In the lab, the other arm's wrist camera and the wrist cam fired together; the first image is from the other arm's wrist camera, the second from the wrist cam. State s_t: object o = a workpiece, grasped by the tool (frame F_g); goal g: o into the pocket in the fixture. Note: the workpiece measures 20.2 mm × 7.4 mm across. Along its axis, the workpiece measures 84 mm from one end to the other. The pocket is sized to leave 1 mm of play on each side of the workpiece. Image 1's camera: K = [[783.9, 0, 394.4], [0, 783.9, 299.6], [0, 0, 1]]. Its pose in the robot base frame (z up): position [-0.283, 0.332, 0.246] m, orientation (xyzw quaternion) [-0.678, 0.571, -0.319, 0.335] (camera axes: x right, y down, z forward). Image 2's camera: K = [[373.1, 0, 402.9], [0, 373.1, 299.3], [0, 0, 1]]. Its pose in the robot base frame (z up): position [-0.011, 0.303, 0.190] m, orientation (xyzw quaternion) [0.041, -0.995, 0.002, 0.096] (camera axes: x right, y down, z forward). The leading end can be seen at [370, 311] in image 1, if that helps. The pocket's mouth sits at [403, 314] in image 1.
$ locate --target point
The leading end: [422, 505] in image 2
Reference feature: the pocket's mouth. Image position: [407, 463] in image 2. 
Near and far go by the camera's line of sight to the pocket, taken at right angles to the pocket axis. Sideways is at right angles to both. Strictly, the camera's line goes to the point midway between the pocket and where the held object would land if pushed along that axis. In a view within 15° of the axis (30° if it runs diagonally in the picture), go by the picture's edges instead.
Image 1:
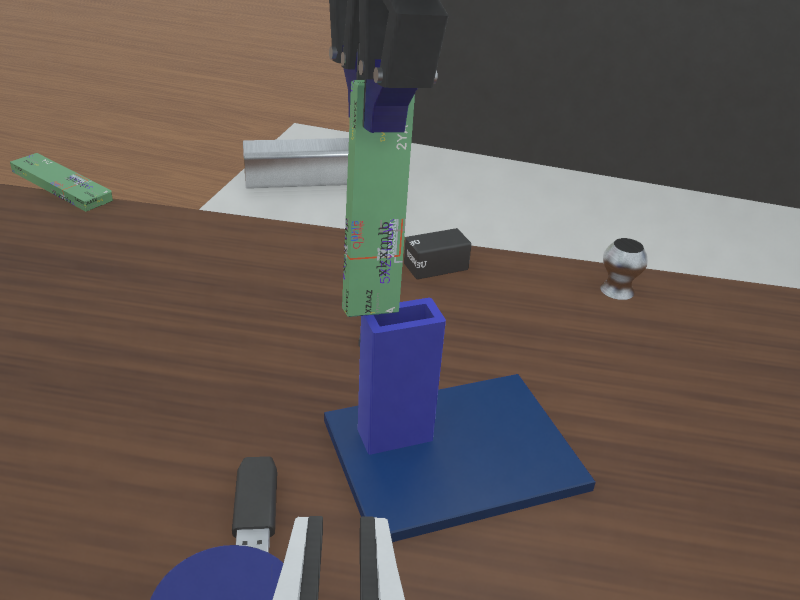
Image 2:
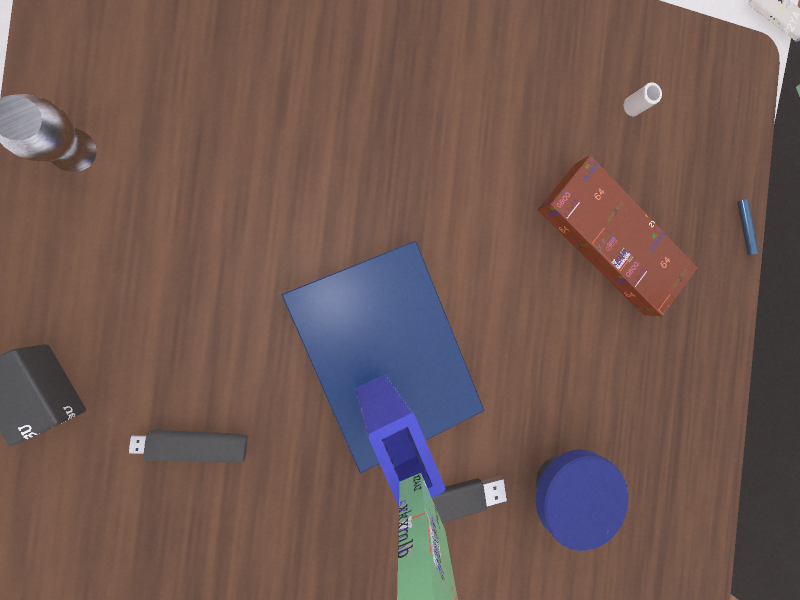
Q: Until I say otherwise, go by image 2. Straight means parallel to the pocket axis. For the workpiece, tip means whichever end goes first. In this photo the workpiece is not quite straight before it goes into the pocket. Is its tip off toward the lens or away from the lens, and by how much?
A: Away from the lens, 5°

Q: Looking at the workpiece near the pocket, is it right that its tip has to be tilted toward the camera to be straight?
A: Yes

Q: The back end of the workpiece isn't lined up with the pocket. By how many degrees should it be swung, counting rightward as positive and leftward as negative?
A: +10°

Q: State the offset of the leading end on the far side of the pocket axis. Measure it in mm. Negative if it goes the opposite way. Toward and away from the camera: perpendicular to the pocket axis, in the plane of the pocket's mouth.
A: +13.0

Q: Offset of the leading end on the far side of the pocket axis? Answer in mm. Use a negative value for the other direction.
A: +13.0
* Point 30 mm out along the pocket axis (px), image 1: [407, 247]
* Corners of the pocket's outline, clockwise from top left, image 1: [372, 312], [425, 303], [434, 317], [379, 326]
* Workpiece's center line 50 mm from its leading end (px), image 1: [377, 182]
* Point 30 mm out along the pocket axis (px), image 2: [431, 515]
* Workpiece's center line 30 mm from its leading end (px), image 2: [428, 573]
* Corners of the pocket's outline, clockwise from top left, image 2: [381, 439], [407, 426], [433, 486], [407, 499]
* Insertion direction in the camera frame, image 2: [-0.19, 0.00, 0.98]
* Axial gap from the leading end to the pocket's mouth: 3.4 mm
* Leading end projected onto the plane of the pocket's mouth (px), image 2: [419, 499]
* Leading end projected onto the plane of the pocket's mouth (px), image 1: [370, 318]
